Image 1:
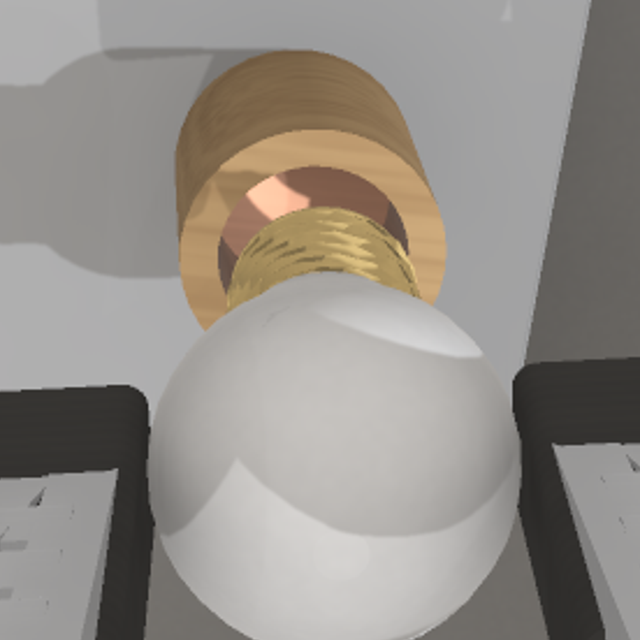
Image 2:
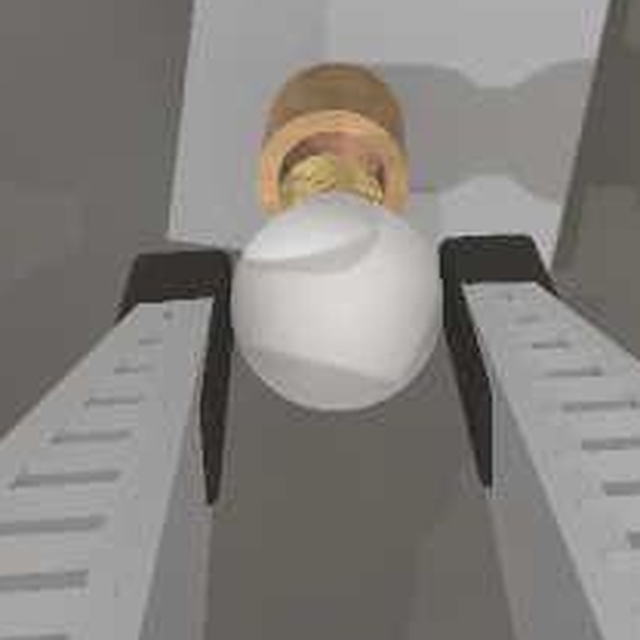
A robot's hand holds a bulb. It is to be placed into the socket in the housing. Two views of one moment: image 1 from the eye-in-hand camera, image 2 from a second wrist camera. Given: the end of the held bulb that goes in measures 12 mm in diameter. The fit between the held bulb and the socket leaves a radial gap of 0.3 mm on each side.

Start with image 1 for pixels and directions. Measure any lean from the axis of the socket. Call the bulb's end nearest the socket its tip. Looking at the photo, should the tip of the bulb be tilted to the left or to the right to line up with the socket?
To the left.
